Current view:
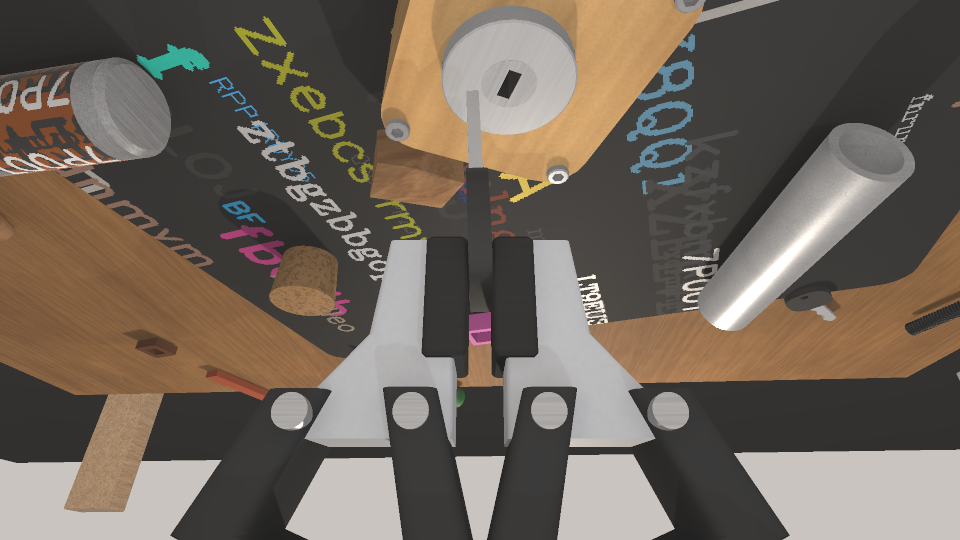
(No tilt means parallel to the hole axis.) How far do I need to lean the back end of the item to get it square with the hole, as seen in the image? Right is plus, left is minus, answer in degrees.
-2°

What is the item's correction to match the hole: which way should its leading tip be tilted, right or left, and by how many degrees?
Right, 2 degrees

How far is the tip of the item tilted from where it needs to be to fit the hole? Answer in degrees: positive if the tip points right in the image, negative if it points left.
-2°

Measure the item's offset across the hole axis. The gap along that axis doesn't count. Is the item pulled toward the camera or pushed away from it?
pulled

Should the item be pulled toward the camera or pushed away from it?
pushed

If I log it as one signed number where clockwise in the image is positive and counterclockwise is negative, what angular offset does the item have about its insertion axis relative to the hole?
-21°

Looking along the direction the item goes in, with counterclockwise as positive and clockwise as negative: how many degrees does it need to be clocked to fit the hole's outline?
-21°

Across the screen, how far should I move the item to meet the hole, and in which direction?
8 mm to the right

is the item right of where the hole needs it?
no

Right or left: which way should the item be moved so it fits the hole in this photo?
right
